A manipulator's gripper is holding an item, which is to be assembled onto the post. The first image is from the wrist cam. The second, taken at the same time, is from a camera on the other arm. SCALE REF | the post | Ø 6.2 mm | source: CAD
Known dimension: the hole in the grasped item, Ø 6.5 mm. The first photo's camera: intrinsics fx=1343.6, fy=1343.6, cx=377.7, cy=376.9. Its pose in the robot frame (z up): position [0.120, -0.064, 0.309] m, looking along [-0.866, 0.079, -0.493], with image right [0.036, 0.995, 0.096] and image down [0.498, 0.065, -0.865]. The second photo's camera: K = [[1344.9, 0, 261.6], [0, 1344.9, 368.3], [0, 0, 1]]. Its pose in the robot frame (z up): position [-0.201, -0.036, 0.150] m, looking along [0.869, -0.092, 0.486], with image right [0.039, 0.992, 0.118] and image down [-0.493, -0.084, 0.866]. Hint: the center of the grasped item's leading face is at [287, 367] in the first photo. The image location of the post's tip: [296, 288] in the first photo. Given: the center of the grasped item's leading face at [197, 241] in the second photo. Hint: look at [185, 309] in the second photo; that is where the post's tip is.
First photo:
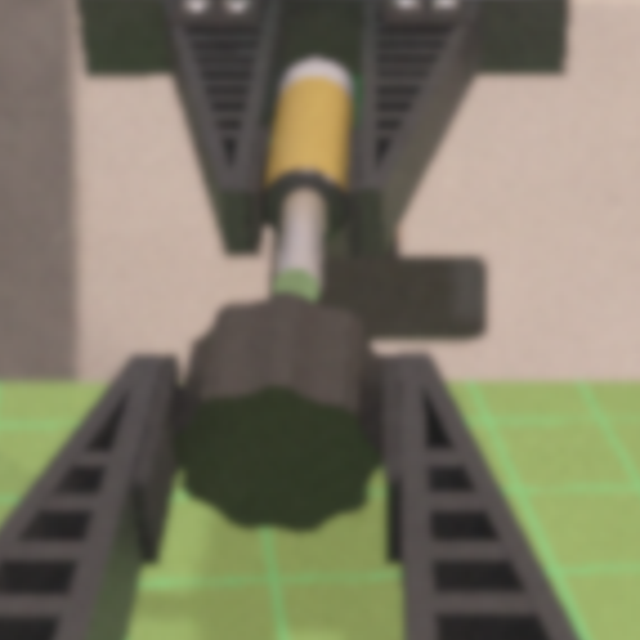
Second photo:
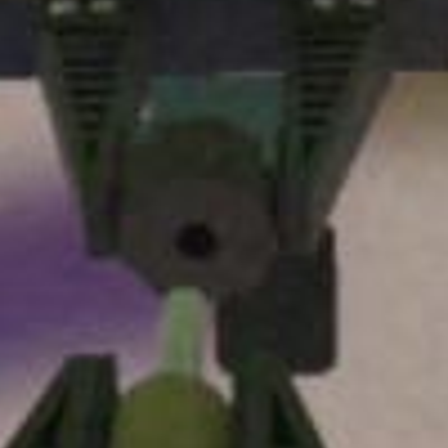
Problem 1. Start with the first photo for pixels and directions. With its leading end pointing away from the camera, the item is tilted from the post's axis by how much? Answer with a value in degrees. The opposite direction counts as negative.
-10

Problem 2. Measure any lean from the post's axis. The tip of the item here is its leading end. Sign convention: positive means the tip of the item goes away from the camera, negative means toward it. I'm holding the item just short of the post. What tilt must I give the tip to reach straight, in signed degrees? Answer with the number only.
10

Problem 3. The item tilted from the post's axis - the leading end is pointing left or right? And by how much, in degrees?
0°

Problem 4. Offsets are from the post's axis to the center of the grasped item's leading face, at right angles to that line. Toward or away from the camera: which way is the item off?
Toward the camera

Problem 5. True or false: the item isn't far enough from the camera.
True

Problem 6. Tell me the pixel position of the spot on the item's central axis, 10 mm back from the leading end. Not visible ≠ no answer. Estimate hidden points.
[280, 424]

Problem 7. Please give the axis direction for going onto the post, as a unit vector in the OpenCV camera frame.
[0.00, -0.53, 0.85]

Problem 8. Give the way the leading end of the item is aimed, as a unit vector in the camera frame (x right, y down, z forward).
[0.03, -0.67, 0.74]

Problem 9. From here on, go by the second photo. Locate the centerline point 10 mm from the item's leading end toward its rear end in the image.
[197, 202]

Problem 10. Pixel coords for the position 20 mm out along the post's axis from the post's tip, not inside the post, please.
[192, 240]

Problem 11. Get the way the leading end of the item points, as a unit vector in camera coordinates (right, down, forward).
[0.03, 0.66, -0.75]

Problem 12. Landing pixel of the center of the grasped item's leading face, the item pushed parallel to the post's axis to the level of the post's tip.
[189, 326]

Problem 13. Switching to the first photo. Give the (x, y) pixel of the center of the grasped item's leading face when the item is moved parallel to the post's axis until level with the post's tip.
[298, 271]
